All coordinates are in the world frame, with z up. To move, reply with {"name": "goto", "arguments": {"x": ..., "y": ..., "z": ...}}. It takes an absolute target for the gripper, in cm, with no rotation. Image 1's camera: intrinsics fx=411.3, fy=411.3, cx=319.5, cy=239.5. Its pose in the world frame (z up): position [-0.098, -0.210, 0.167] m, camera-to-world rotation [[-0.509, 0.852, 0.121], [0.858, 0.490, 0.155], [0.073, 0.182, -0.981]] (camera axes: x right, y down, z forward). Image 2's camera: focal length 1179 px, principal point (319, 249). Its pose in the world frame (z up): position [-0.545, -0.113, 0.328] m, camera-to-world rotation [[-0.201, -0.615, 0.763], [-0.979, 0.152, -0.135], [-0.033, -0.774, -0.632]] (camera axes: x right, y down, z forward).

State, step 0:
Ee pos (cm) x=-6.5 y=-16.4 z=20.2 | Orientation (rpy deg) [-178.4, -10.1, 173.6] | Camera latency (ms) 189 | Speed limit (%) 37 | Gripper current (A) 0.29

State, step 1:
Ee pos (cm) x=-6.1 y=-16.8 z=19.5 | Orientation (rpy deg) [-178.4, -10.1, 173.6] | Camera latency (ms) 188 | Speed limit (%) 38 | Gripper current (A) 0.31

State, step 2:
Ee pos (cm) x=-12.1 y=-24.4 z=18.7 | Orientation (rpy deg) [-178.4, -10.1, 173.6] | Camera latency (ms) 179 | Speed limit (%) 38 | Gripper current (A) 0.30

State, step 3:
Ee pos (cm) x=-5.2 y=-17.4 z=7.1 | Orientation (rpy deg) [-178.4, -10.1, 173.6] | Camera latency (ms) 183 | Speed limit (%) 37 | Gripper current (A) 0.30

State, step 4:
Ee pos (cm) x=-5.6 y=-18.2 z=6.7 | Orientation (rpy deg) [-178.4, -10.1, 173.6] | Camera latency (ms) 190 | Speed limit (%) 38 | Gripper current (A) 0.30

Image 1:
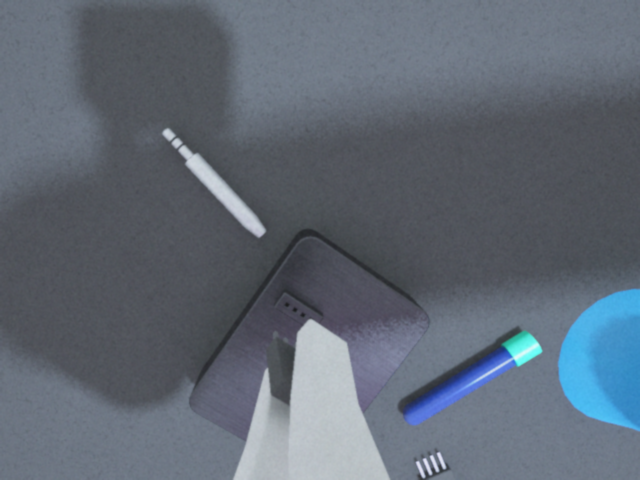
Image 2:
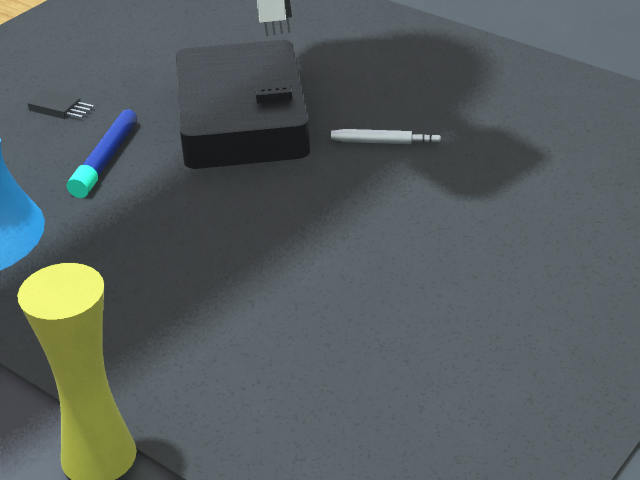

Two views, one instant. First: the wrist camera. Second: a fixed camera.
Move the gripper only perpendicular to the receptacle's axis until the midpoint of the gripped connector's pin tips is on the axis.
{"name": "goto", "arguments": {"x": -5.6, "y": -17.8, "z": 6.7}}
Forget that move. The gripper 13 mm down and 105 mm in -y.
{"name": "goto", "arguments": {"x": -5.6, "y": -28.7, "z": 5.4}}
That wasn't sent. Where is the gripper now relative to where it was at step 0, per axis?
x=0.9 y=-1.8 z=-13.5
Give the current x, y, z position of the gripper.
x=-5.6 y=-18.2 z=6.7
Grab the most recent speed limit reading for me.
38%
